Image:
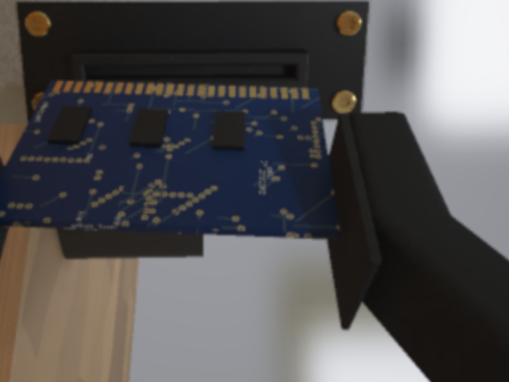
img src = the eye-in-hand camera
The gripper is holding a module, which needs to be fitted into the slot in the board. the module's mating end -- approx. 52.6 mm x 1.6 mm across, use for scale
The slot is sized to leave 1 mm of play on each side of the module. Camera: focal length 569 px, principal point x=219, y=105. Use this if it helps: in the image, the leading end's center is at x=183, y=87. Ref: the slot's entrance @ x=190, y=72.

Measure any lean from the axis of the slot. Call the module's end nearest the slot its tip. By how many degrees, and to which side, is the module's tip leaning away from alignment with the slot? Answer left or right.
5.0 degrees, right
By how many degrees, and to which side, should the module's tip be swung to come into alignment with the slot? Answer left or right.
5.0 degrees, left
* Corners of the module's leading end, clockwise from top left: x=54, y=79, x=314, y=87, x=313, y=94, x=55, y=86
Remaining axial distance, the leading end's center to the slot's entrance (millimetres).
Unclear from nearly end-on: about 25 to 41 mm. A side view would settle it.
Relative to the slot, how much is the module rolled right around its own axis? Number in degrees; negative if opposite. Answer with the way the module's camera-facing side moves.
0.0
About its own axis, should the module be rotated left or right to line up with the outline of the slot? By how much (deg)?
0.0 degrees
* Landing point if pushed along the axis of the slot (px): x=186, y=54
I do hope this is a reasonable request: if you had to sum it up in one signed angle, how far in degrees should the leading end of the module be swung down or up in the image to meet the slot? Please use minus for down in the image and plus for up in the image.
-19.8°
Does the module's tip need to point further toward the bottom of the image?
Yes
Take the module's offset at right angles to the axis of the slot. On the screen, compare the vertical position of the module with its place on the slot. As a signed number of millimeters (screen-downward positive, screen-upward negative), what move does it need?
+4.8 mm
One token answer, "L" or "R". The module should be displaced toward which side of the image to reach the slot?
R
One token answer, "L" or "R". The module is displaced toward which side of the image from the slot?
L
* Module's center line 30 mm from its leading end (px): x=162, y=195
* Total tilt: 20.5 degrees
